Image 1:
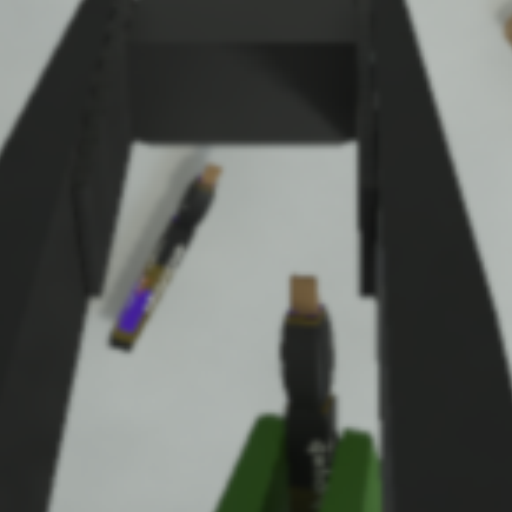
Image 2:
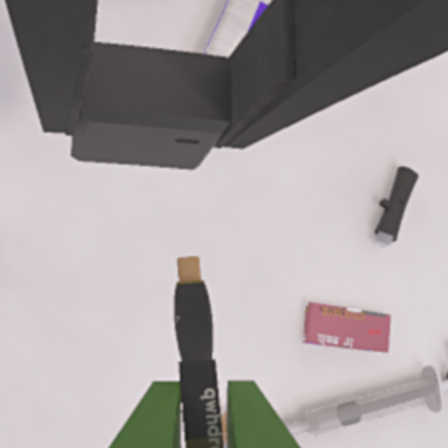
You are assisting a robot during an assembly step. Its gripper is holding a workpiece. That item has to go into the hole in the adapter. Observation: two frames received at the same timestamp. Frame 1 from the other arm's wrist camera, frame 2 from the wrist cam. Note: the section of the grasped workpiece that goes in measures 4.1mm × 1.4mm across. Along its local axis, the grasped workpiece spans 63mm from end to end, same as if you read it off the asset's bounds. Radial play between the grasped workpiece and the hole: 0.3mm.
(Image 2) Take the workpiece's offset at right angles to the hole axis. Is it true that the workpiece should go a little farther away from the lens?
Yes

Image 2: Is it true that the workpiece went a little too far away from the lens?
No

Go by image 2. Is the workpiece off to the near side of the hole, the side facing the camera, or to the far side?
near

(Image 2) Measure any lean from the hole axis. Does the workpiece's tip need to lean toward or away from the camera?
It needs to lean toward the camera.

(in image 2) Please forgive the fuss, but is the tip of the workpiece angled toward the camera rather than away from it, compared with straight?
No

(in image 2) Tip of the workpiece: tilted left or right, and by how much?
Left by 5°

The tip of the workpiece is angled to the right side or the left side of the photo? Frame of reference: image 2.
It is angled to the left side.
